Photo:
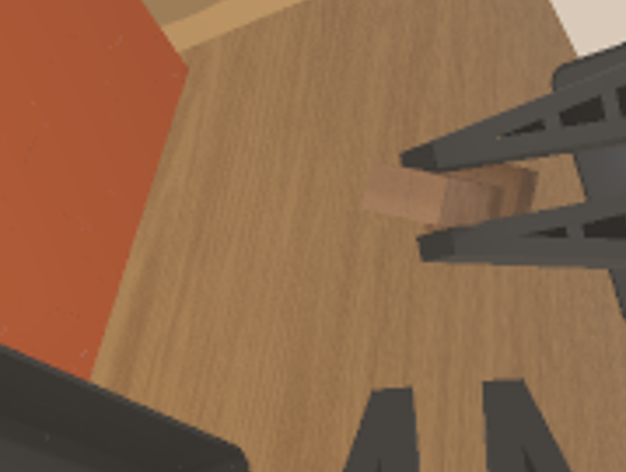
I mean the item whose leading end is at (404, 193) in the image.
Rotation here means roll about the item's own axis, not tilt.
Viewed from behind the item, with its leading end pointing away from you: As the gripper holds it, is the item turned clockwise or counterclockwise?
counterclockwise
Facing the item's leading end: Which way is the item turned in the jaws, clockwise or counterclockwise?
clockwise
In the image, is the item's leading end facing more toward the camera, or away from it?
toward
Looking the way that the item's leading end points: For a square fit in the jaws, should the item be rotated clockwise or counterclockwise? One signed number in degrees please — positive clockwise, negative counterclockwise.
24
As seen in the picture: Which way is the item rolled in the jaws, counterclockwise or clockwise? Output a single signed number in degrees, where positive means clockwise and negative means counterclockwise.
24
